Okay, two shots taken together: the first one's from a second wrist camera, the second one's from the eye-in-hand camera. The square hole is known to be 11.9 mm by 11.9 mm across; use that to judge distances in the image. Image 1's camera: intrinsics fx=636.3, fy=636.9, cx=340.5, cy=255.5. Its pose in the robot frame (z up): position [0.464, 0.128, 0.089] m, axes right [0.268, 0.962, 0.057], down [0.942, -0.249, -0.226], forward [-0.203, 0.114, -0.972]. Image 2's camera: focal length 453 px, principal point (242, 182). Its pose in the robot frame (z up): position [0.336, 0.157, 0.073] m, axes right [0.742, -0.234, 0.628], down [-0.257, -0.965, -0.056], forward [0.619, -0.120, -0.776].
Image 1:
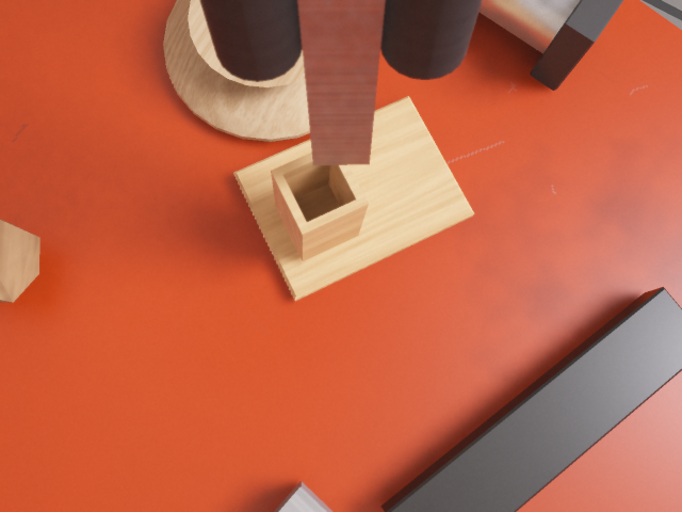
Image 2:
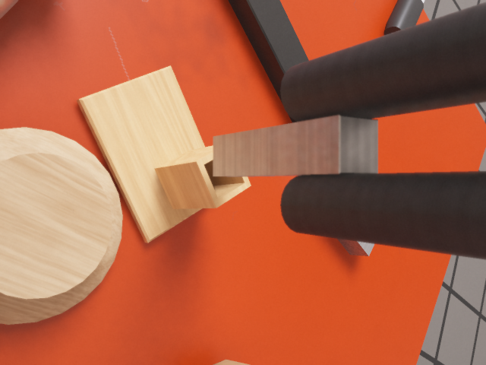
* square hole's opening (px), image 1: (319, 187)
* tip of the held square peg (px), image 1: (340, 140)
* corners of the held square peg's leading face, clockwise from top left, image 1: (313, 116), (368, 115), (369, 165), (313, 165)
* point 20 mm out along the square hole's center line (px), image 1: (322, 151)
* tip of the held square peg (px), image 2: (229, 157)
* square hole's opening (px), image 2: (225, 174)
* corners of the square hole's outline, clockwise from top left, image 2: (203, 164), (231, 149), (244, 182), (218, 199)
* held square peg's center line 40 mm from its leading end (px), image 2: (328, 148)
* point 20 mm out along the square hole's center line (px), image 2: (267, 169)
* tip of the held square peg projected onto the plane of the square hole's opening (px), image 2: (208, 160)
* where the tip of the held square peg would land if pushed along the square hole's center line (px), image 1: (338, 160)

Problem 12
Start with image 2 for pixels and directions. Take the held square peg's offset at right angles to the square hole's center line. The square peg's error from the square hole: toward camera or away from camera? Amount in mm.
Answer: Toward camera, 6 mm.

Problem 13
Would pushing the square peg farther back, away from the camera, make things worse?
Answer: No

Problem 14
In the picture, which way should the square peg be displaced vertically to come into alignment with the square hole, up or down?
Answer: Down

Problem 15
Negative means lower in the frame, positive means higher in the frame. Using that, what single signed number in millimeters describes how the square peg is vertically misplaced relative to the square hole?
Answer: +5 mm

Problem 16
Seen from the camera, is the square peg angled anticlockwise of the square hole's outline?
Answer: No

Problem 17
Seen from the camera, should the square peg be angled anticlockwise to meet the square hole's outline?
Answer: Yes

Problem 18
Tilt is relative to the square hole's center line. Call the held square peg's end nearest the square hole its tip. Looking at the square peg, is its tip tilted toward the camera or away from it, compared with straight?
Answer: away

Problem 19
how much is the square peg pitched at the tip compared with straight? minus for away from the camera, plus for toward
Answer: -6°

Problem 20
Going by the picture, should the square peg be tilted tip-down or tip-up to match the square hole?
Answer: tip-down

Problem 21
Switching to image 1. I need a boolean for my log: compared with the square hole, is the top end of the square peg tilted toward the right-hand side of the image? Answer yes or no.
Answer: no

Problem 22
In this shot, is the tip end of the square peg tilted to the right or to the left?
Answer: It's tilted to the right.

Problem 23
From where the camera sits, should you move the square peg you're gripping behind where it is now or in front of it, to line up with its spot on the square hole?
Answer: In front

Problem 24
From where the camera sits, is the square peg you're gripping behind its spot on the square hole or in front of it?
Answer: Behind
